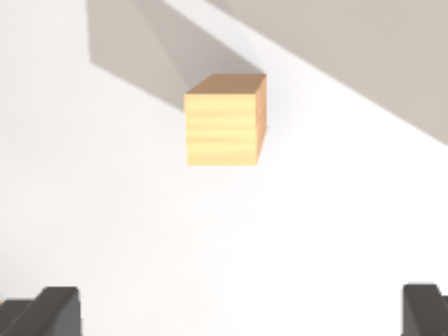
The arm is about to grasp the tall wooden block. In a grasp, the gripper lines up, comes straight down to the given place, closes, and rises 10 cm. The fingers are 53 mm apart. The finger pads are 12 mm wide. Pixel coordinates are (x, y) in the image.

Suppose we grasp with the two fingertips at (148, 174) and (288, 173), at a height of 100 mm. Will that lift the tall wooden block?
No.
